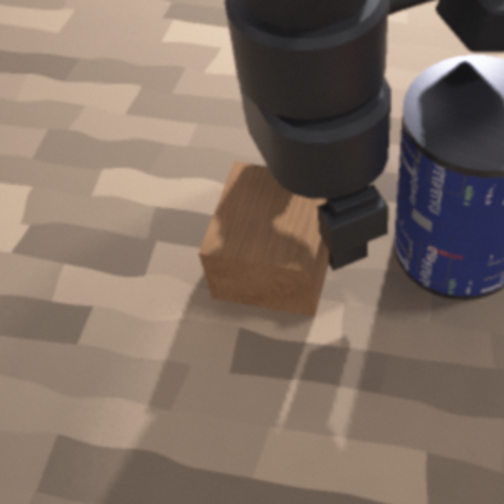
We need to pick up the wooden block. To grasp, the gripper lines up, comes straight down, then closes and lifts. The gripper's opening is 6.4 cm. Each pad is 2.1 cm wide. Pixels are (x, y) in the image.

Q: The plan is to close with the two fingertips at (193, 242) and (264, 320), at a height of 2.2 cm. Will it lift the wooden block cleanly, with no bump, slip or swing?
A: No.
